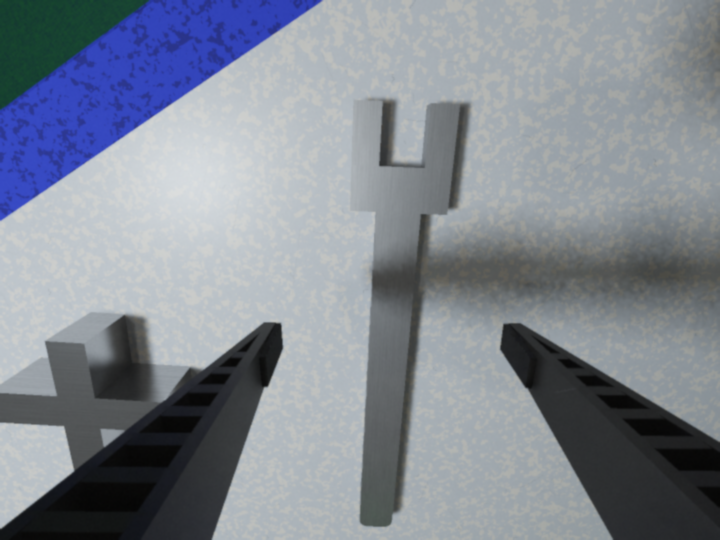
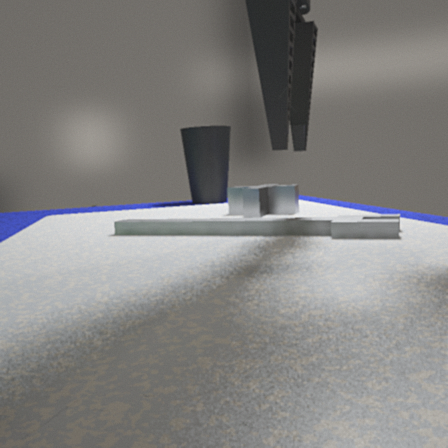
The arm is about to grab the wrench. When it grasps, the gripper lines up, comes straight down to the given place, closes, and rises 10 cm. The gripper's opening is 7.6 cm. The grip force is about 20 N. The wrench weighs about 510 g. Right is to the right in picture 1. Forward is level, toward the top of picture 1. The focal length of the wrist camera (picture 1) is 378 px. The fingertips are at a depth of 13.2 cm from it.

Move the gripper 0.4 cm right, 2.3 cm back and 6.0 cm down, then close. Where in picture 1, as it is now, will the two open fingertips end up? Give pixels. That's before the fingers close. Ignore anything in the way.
(317, 319) and (464, 320)

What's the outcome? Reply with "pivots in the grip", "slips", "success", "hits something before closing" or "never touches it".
success

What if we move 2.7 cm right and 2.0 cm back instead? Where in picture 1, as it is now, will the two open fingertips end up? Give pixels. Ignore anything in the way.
(360, 383) and (569, 384)
